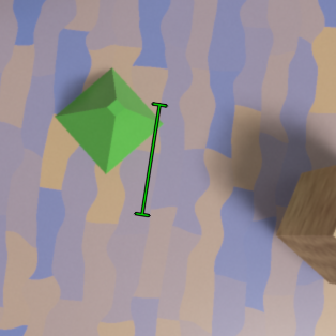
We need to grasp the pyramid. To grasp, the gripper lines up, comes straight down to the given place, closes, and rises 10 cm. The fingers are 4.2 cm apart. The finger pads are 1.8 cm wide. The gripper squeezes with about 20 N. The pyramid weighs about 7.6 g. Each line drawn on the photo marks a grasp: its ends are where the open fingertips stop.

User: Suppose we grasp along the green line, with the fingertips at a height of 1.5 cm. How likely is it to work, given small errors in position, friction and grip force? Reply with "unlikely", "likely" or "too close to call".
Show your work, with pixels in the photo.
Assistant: Open fingertips: (142, 214) and (159, 104)
Way in: clear.
The fingers overlap it by 0.2 cm from their tips.
They only catch its edge, so the first finger pushes it aside.
Answer: unlikely
